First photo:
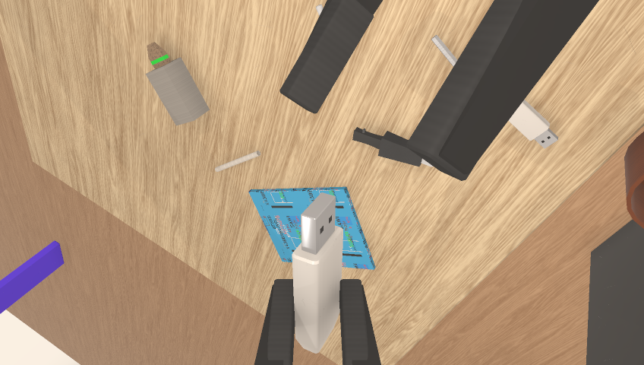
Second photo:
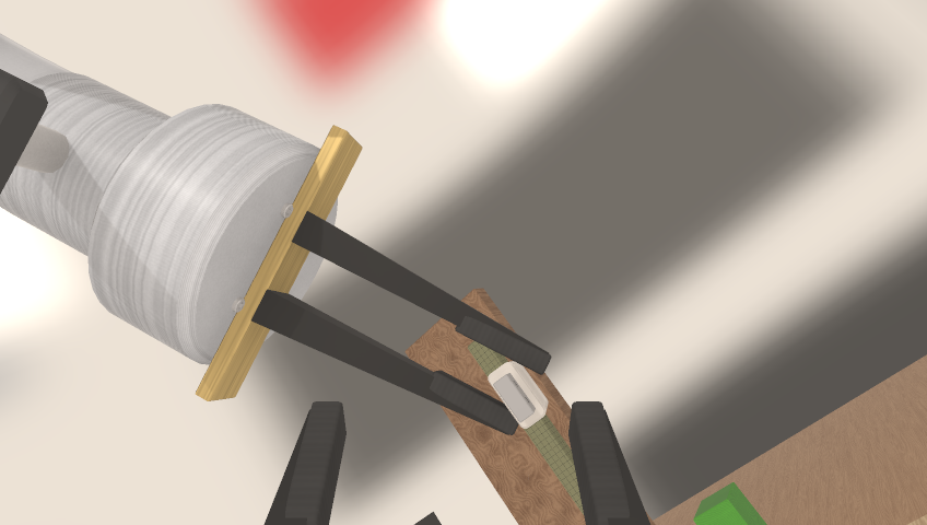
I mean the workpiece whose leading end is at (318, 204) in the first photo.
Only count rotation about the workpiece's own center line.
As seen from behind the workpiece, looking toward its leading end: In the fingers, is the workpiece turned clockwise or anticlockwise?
anticlockwise

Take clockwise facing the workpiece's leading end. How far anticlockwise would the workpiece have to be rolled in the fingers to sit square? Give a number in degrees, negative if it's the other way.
+27.2

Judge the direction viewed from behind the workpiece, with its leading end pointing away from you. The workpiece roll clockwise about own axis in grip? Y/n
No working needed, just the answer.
no

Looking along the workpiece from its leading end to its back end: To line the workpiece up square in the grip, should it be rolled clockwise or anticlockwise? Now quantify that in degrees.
27.2 deg anticlockwise
